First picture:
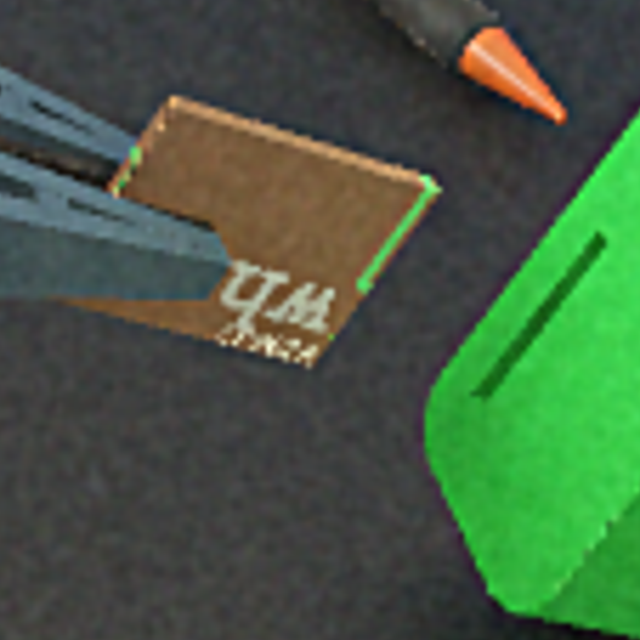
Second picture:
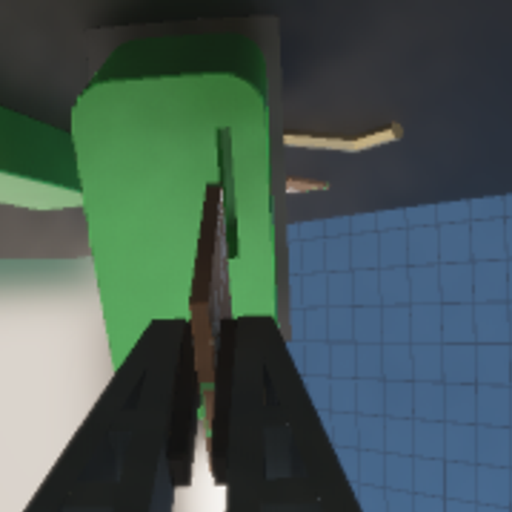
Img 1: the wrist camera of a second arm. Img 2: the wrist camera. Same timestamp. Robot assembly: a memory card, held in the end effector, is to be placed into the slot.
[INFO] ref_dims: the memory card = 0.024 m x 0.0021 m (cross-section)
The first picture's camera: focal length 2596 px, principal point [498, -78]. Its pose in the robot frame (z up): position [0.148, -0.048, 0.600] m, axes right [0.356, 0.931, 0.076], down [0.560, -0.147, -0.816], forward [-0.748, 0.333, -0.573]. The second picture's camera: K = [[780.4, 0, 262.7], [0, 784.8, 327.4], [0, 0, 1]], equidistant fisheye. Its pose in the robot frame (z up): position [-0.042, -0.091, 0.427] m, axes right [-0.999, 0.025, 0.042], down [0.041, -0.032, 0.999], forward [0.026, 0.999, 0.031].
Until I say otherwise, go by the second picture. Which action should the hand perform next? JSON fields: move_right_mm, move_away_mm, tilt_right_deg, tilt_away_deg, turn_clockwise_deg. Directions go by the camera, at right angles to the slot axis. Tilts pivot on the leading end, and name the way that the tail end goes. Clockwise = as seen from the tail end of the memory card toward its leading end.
{"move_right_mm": 0.1, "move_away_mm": 0.0, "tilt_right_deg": 0, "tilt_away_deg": 0, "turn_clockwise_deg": 0}

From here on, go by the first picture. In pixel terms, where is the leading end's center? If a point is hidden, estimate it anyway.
[373, 274]

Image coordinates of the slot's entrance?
[538, 320]

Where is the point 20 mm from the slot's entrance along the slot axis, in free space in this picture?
[392, 278]

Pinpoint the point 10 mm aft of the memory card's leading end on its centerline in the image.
[294, 251]

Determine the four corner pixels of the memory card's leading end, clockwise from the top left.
[434, 179], [442, 192], [313, 366], [307, 352]

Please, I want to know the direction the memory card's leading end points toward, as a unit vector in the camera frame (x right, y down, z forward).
[0.75, 0.30, 0.58]

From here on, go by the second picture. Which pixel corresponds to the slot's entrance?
[227, 195]

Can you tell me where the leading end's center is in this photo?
[220, 258]

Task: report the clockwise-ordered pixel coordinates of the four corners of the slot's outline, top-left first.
[215, 127], [230, 127], [239, 257], [225, 258]

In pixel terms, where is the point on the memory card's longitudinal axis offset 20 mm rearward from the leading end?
[214, 335]

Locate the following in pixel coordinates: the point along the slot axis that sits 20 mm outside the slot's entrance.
[222, 250]

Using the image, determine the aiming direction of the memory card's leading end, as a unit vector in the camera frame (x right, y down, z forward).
[0.00, -0.55, 0.83]

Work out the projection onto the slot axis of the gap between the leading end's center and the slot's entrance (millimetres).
22.5

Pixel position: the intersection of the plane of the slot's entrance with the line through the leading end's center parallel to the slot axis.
[226, 195]

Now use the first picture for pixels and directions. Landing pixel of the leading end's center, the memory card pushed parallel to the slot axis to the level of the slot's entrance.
[539, 321]
